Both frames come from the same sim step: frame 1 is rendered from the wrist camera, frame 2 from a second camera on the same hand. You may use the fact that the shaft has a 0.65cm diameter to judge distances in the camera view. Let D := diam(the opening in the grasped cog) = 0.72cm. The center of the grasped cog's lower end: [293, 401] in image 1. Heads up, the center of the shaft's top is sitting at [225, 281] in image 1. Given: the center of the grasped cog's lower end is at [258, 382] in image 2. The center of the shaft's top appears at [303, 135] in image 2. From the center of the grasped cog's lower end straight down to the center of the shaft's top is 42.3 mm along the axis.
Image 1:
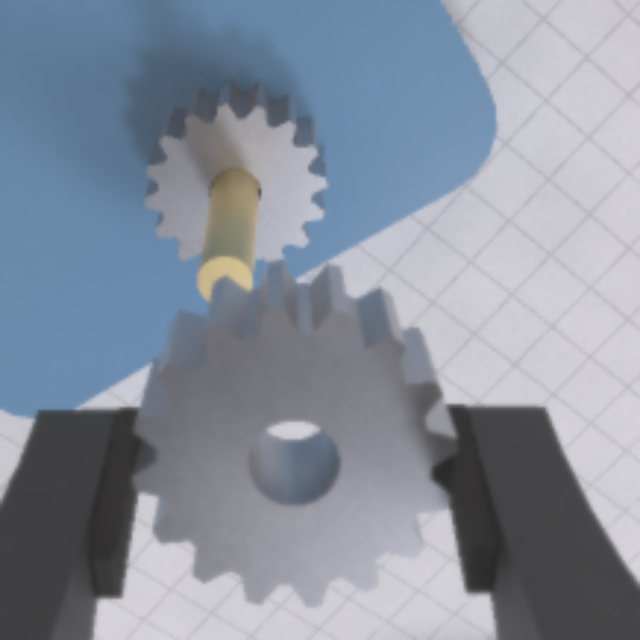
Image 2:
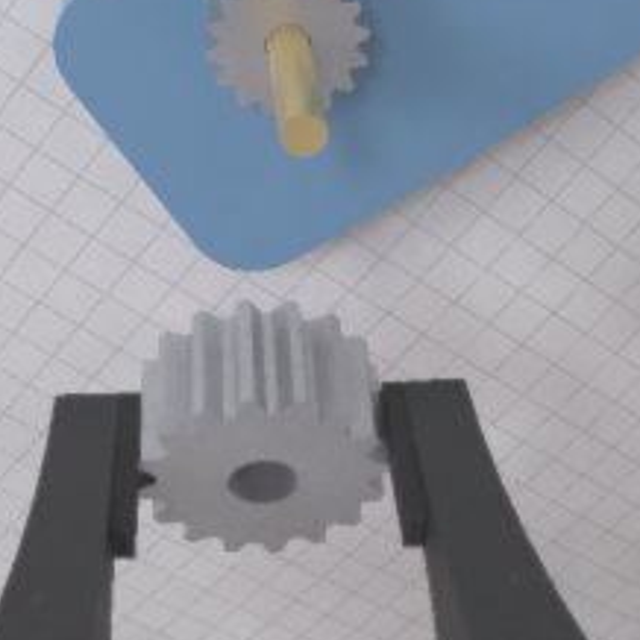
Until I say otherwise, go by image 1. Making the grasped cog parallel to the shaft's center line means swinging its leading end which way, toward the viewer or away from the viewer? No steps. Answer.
toward
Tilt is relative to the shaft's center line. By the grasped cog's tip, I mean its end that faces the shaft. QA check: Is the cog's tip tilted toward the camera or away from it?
The tip is tilted 9° away from the camera.
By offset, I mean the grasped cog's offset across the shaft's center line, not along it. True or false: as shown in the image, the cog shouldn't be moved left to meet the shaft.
False
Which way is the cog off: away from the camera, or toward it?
toward
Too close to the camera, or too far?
Too close.
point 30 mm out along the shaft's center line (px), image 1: [211, 409]
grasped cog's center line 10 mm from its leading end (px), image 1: [294, 445]
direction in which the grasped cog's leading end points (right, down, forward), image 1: [-0.11, -0.42, 0.90]
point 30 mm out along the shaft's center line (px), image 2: [323, 258]
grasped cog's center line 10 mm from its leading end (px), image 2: [262, 453]
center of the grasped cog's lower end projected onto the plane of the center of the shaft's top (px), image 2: [244, 188]
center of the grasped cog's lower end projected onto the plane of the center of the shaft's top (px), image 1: [292, 220]
